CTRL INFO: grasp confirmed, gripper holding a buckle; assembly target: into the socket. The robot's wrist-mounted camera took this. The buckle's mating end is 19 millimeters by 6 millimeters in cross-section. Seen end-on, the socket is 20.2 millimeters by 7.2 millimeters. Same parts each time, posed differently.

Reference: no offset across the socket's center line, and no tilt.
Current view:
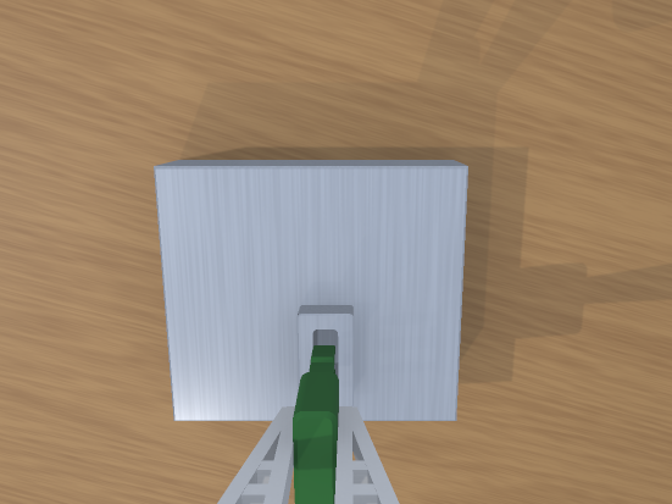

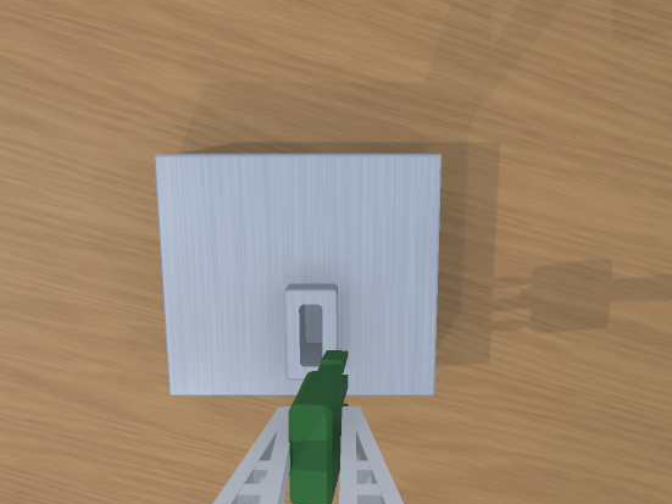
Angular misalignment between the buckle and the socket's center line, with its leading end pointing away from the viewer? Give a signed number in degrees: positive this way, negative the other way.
0
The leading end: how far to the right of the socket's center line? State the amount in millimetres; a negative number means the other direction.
+9
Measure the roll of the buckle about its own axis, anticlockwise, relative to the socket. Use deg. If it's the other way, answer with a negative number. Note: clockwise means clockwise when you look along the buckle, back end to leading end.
0
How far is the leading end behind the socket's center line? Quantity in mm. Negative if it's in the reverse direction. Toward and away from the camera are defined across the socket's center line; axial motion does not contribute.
+4
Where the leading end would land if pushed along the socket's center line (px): (338, 351)
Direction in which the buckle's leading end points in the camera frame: [0.11, -0.17, 0.98]

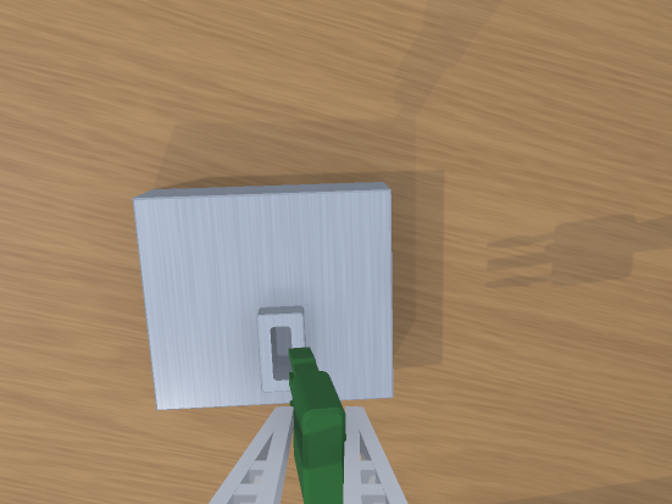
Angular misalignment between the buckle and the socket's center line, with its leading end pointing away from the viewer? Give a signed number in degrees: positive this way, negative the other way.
+2
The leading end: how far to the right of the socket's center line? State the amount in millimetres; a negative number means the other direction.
+6
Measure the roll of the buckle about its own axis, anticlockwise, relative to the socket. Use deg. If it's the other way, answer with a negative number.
-2
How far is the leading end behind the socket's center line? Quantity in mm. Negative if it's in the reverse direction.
-12
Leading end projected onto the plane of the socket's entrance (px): (303, 322)
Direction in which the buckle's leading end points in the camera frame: [-0.21, -0.21, 0.96]

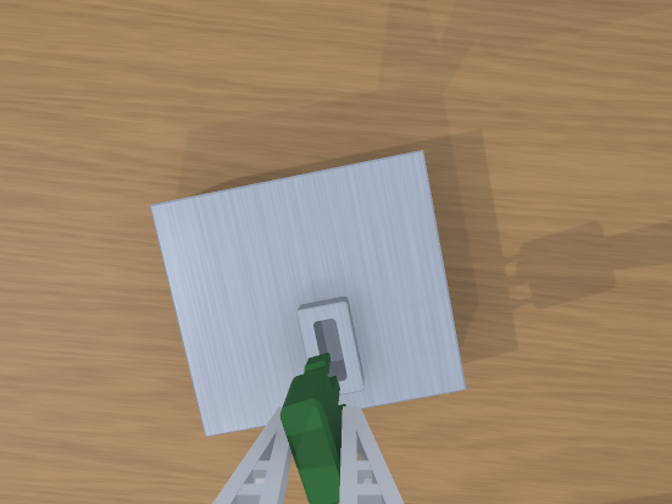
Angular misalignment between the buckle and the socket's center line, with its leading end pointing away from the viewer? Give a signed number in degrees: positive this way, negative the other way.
0
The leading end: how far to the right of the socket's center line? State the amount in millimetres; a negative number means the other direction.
+1
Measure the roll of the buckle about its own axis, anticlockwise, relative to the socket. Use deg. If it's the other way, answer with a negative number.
+6
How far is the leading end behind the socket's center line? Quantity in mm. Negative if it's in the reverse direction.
+3
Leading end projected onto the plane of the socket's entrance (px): (332, 360)
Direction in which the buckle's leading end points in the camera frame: [0.02, -0.13, 0.99]

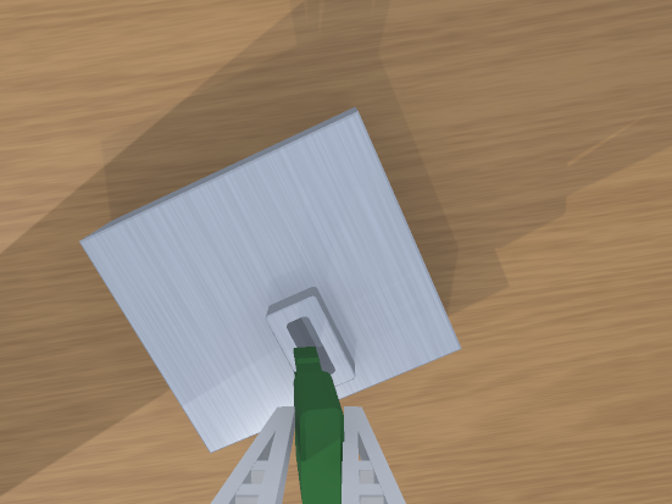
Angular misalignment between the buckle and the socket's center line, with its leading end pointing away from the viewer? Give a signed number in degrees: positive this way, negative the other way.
+5
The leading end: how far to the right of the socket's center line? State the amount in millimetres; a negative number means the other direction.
-1
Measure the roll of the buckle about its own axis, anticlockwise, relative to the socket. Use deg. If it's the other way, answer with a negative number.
-24
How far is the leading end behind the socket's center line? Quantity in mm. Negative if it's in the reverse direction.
+3
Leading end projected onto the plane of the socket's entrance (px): (307, 356)
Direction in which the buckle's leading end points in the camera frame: [-0.16, -0.22, 0.96]

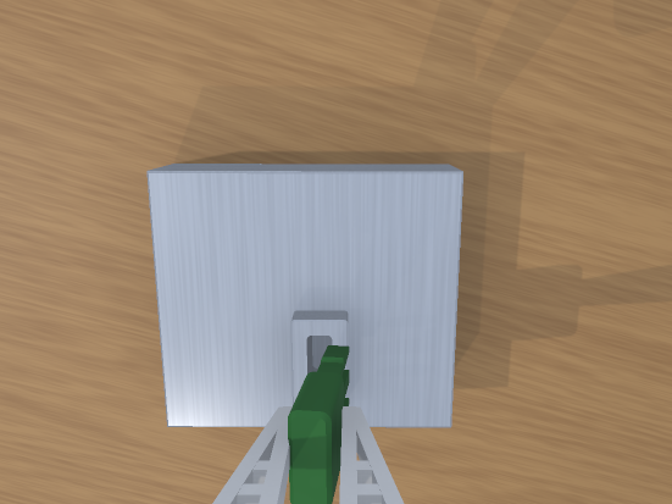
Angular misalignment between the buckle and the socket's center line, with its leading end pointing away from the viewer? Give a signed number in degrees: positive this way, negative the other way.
-1
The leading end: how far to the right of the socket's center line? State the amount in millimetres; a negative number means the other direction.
+5
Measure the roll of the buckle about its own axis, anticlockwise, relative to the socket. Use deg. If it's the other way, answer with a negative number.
0
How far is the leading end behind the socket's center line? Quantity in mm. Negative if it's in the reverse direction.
-2
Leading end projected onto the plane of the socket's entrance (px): (339, 364)
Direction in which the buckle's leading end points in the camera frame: [0.12, -0.23, 0.97]

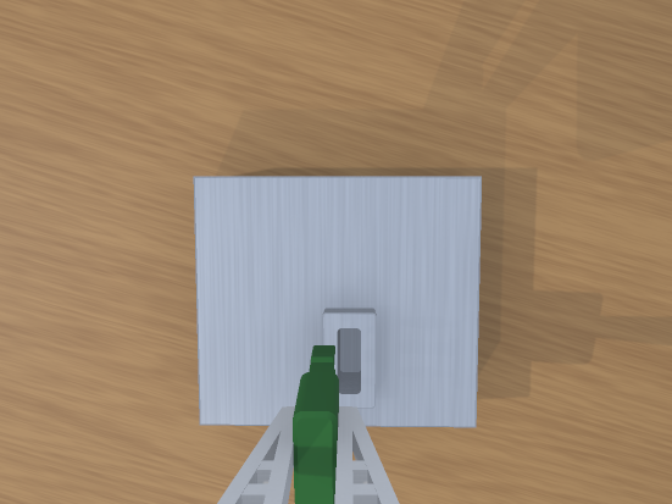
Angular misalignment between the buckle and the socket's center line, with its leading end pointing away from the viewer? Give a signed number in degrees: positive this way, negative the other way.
-8
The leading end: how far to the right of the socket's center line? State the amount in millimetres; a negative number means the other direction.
-6
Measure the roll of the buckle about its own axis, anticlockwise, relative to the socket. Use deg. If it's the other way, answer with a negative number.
0
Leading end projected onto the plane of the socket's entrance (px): (327, 359)
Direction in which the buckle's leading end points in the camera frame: [0.00, -0.23, 0.97]
